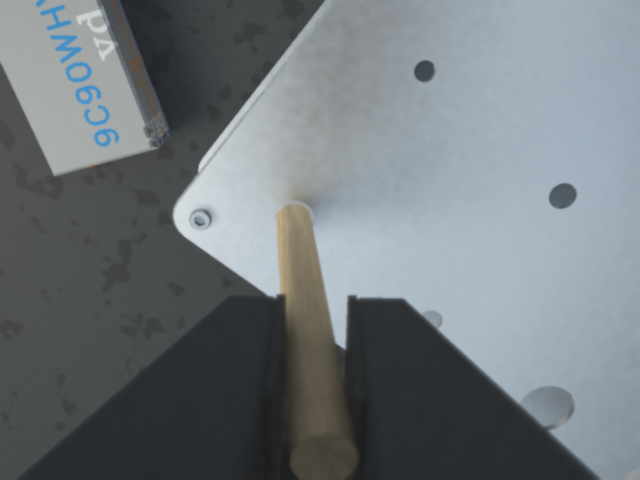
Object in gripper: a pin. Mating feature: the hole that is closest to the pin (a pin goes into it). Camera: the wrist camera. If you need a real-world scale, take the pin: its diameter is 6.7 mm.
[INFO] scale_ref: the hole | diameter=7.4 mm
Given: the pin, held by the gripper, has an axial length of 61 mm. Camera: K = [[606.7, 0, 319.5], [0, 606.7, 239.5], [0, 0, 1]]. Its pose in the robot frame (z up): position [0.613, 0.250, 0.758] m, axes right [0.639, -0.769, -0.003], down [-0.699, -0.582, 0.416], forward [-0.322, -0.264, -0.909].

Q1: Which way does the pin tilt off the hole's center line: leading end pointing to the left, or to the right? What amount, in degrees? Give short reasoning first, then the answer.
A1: Leading end at [293, 219]
50 mm back along its center line: [315, 387]
If it were straight, that would be at [275, 389]
The difference has a component of 39.7 px to the right
At about 8.76 px/mm, that's 39.7 / 8.76 = 4.5 mm
Its tail end leans asin(4.5 / 50) = 5° that way, so its leading end points to the left
Answer: left, 5°

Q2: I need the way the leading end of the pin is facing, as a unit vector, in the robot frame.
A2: [-0.06, 0.07, -1.00]

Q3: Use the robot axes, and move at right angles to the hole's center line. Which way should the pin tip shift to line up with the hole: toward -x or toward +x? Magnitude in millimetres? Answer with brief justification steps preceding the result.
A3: Move to the right ≈ 0.2 mm, along [0.55, -0.84, 0.00]
Move further from the camera ≈ -0.1 mm, along [-0.84, -0.55, 0.00]
x: 0.2 × 0.55 + -0.1 × -0.84 = 0.2 mm
Answer: +x, 0.2 mm

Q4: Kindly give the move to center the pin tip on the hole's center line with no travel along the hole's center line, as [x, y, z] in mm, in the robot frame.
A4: [0.2, -0.2, 0.0]
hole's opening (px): [294, 218]
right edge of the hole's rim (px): [314, 221]
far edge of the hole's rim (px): [293, 236]
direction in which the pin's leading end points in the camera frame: [-0.09, -0.41, 0.91]

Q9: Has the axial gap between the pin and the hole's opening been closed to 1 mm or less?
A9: yes
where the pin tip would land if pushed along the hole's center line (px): [293, 219]
